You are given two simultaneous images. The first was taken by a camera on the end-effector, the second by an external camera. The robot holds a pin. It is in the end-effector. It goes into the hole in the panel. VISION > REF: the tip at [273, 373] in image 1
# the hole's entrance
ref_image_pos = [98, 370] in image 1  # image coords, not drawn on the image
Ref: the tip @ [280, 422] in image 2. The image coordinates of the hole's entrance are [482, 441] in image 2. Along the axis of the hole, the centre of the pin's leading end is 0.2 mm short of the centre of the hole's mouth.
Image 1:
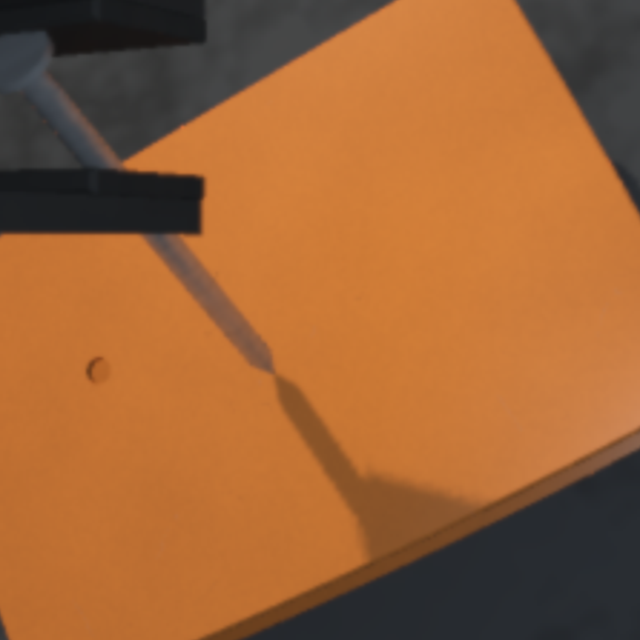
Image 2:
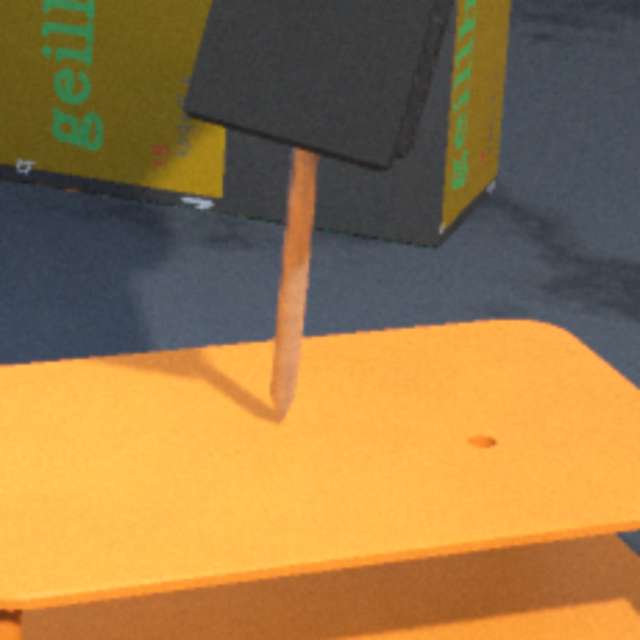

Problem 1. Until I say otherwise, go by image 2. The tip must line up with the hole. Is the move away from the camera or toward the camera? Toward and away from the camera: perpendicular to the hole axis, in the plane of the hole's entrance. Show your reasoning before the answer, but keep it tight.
Image 2: tip at [280, 422], hole at [482, 441]
Image 1: tip at [273, 373], hole at [98, 370]
Let g be the gap along the axis, d the offset away from image 2's camera, and s the offset to the right in image 2
s ≈ -24.0 mm
In image 2 it looks 0.5 mm out along the axis: 0.92 g + 0.39 d + 0.01 s = 0.5
In image 1 it looks -4.7 mm across the axis (down is positive): 0.96 d + 0.26 s = -4.7
Solving: g = 0.1 mm, d = 1.6 mm
Answer: Toward
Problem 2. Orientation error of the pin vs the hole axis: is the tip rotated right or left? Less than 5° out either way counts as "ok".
ok
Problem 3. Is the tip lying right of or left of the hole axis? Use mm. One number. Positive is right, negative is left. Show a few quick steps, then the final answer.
Tip at [280, 422], hole at [482, 441]
Gap along the axis ≈ 0.2 mm
Pushed straight in, it lands at [280, 424]
Its miss has a component of 202.7 px left
Scale that way ≈ 8.43 px/mm
Offset = 202.7 / 8.43 = 24.0 mm
Answer: -24.0
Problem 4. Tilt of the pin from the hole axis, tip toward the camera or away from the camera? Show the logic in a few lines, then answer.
If it were straight, the pin would be seen about 67° from end-on
It's seen about 47° from end-on
Its back end leans 67 - 47 = 20° toward the camera, so its tip points away from the camera
Answer: Away
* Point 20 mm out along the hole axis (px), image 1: [17, 350]
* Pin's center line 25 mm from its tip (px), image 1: [187, 268]
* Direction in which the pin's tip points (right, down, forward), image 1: [0.42, 0.54, 0.73]
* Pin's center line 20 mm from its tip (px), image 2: [292, 292]
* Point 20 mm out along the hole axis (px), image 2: [494, 281]
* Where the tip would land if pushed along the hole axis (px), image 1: [274, 373]
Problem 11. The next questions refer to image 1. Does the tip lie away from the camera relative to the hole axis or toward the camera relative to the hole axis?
Toward
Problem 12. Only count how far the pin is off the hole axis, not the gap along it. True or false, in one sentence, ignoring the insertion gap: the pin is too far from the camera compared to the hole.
False, it is not too far from the camera.
